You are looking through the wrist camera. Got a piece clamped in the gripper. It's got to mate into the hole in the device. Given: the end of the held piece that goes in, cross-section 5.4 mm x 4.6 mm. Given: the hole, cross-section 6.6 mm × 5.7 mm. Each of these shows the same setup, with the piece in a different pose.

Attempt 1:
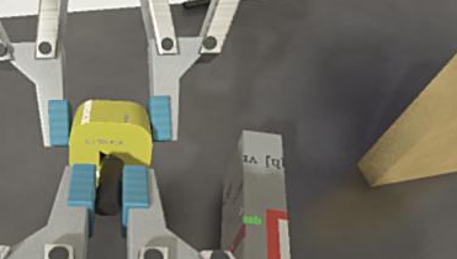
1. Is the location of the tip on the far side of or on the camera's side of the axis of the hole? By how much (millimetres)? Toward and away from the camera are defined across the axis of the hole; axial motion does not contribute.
Camera's side, 1.6 mm
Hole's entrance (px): (104, 158)
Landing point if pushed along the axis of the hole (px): (113, 155)

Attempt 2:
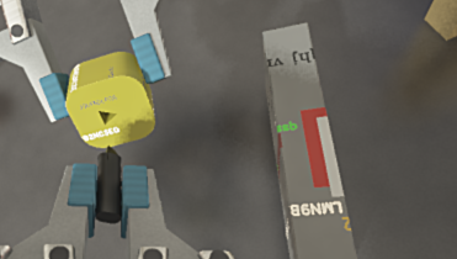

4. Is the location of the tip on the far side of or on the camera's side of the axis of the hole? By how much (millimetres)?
Far side, 3.8 mm
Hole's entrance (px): (106, 116)
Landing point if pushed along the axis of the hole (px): (110, 125)

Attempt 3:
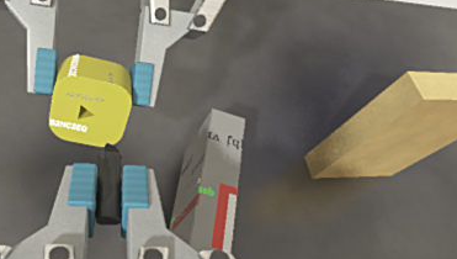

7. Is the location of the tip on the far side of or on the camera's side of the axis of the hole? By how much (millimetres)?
Far side, 0.4 mm
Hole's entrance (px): (84, 113)
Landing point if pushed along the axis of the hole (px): (110, 116)

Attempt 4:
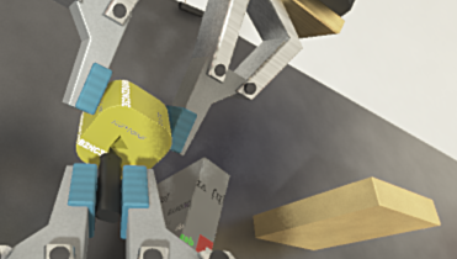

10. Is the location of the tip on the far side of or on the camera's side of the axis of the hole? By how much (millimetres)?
Far side, 1.1 mm
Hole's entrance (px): (119, 144)
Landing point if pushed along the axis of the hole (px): (111, 146)

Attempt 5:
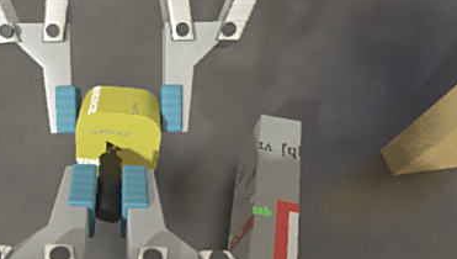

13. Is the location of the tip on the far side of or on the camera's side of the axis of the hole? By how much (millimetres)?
Far side, 0.1 mm
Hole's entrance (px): (111, 148)
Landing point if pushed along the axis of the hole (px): (111, 148)

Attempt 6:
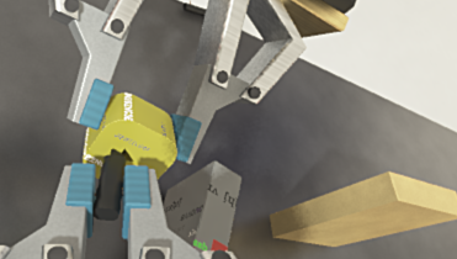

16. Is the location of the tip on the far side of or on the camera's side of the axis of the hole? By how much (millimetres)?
Camera's side, 2.2 mm
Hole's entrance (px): (124, 156)
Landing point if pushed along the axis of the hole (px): (116, 151)

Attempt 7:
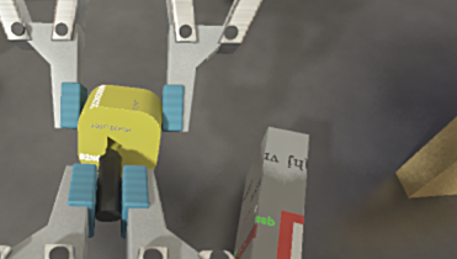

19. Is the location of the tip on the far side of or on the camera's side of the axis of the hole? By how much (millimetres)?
0.0 mm
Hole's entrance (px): (112, 144)
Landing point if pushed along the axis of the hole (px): (112, 144)

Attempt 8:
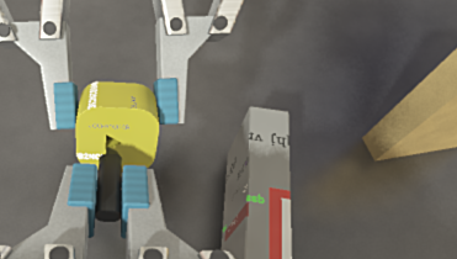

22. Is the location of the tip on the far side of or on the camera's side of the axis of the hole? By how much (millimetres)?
0.0 mm
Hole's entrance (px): (111, 142)
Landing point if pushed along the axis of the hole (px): (111, 142)
